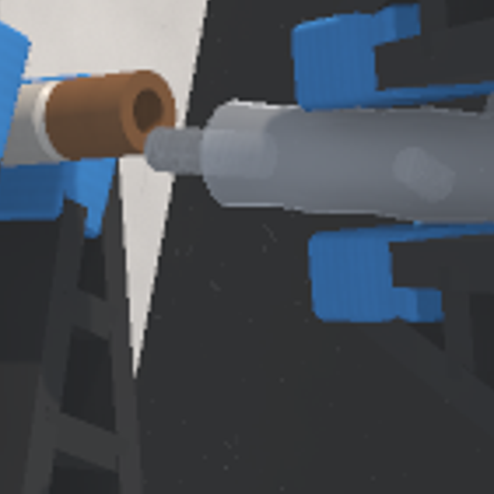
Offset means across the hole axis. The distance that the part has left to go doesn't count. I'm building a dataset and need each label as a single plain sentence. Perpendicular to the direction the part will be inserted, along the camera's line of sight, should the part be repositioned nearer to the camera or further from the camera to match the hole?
It should be repositioned further from the camera.

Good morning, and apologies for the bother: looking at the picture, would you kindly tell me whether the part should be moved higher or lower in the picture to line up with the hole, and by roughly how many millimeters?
Higher, by 3.3 mm

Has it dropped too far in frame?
Yes

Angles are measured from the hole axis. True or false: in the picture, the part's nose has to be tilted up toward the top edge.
False

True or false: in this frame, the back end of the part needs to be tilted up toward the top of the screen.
True
